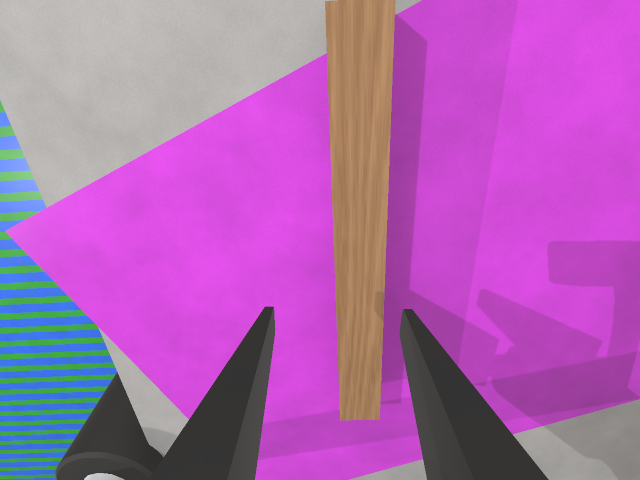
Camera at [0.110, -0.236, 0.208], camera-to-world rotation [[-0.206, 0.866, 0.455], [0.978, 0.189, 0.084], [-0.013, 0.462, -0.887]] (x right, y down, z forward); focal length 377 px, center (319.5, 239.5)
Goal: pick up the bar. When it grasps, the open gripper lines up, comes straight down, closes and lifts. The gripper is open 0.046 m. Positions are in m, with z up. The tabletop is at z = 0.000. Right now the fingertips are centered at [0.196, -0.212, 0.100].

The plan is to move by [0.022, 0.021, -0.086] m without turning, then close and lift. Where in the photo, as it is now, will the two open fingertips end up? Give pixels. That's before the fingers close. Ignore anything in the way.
[321, 259] and [398, 261]

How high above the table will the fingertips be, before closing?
0.013 m

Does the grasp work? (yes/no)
yes

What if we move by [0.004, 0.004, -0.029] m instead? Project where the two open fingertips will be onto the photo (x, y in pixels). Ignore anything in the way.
[289, 284] and [394, 286]

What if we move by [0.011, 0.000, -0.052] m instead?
[283, 268] and [375, 270]
